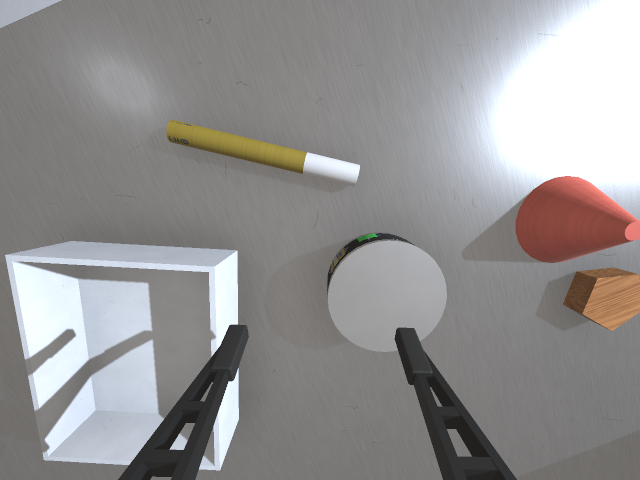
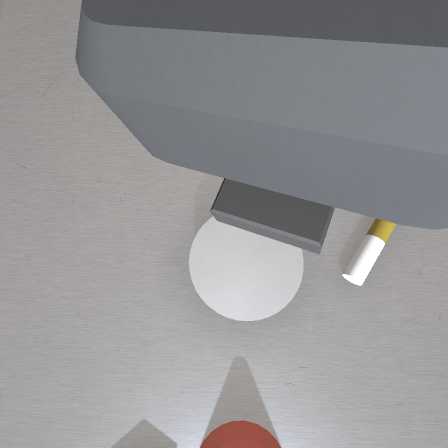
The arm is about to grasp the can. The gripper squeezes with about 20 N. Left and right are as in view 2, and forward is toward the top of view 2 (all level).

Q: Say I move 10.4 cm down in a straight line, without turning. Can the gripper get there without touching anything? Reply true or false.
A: false
